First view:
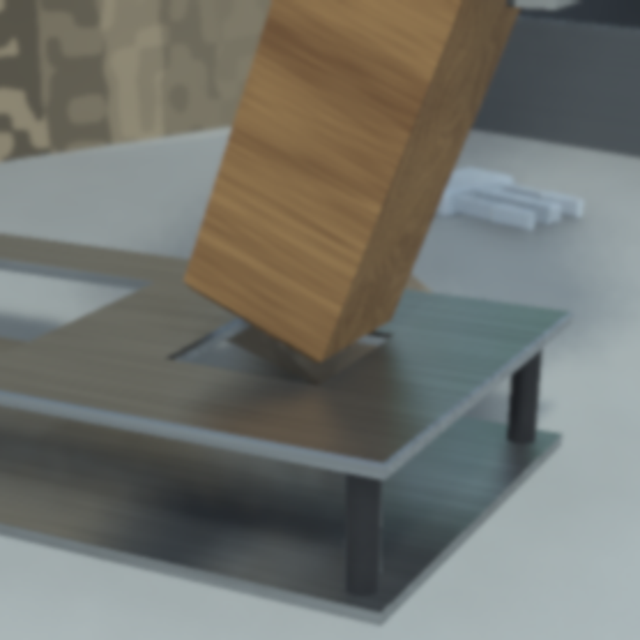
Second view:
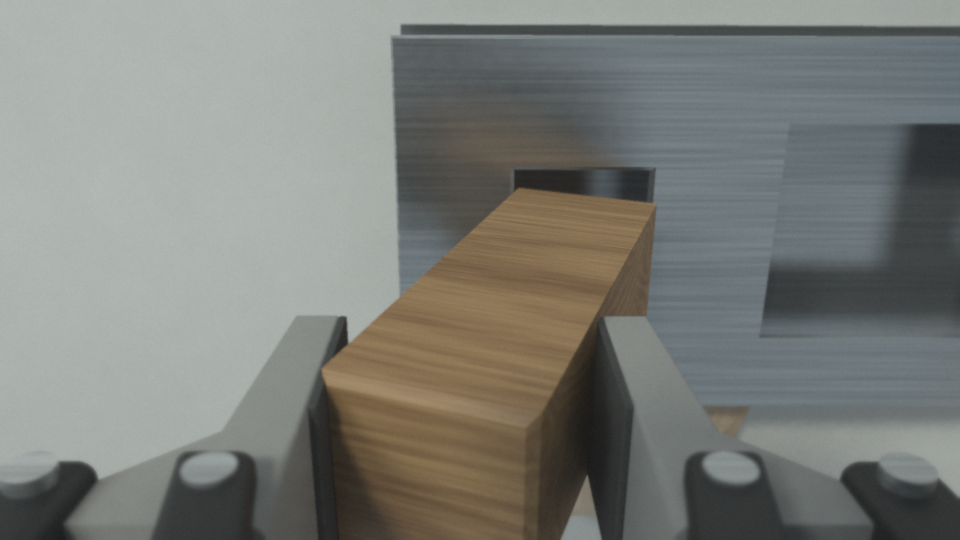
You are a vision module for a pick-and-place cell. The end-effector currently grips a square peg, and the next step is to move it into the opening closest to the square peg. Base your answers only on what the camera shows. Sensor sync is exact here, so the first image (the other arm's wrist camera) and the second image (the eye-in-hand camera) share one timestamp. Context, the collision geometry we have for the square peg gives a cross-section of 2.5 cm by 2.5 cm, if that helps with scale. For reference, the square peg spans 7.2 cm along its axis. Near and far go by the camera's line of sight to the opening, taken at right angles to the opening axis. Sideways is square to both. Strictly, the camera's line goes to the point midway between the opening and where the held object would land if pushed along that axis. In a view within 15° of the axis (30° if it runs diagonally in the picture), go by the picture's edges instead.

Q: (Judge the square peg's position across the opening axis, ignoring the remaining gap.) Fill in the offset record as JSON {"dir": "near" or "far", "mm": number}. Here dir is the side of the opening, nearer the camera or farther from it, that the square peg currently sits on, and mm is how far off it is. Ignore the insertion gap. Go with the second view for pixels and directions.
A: {"dir": "far", "mm": 2.5}
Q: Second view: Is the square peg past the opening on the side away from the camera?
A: Yes
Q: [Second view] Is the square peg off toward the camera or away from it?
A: away
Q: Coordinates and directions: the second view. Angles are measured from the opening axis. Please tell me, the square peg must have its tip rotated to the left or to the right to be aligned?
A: To the left.
